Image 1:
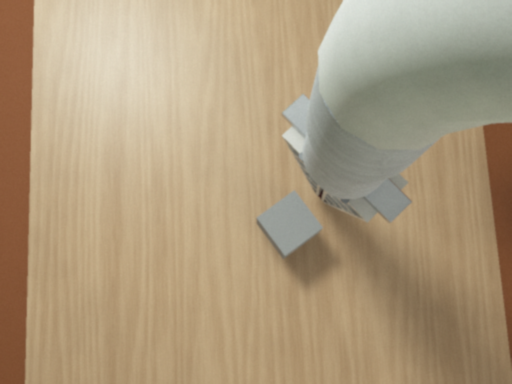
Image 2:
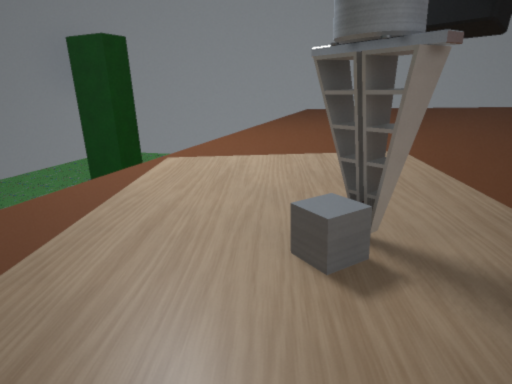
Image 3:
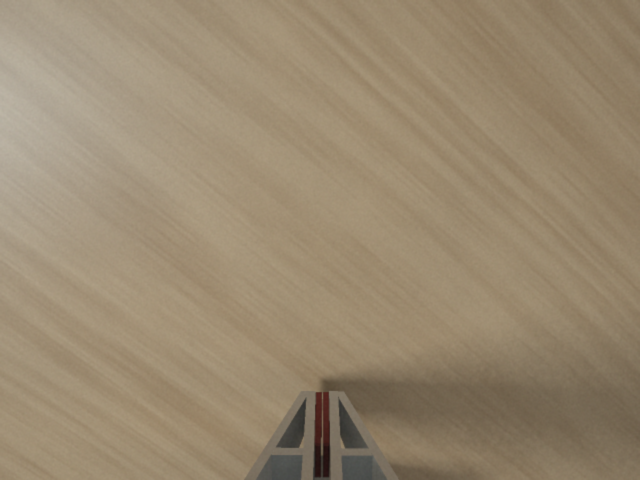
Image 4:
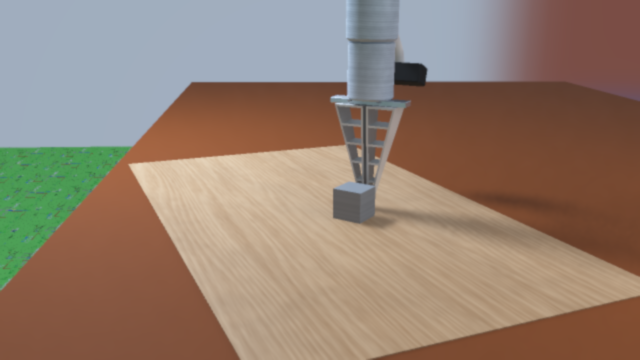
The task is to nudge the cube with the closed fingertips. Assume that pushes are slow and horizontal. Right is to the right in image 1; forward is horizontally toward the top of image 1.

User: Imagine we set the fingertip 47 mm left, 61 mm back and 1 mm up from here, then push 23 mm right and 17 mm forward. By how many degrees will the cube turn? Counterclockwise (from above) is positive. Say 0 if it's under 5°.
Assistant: 19
